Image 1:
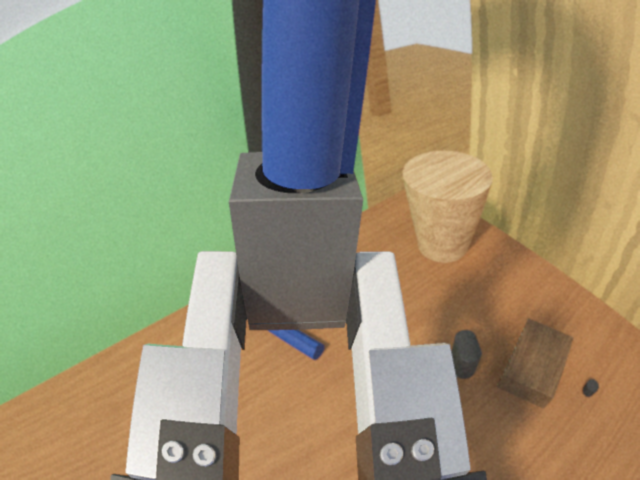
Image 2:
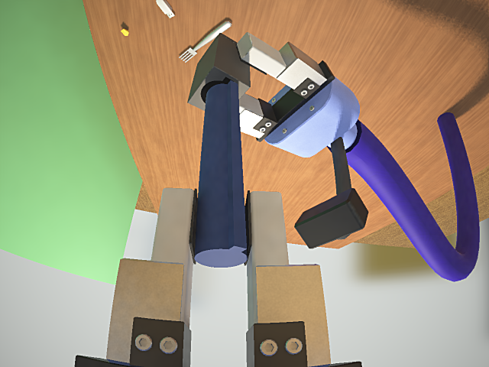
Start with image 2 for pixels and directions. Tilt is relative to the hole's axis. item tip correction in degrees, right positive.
2

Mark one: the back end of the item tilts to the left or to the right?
right

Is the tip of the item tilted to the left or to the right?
The tip is tilted to the left.

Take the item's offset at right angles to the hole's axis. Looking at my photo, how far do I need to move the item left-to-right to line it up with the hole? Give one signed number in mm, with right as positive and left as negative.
-3.2 mm

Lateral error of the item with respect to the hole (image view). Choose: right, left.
Right

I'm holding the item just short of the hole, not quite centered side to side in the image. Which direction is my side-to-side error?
Rightward.
